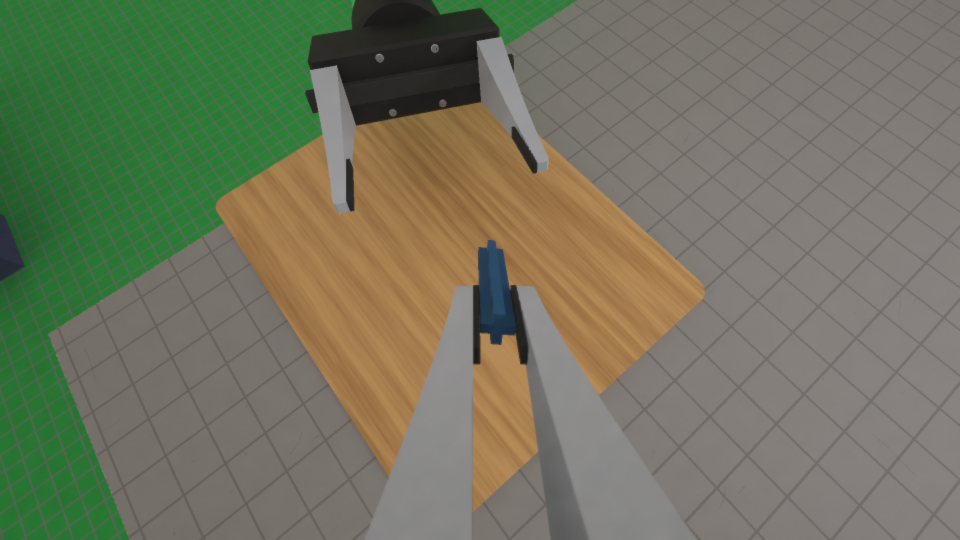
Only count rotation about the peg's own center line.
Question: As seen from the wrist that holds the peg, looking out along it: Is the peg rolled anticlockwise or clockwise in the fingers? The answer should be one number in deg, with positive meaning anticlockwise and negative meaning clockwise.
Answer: -5
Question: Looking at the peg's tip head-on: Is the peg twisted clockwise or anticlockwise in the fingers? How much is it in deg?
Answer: Anticlockwise, 5°
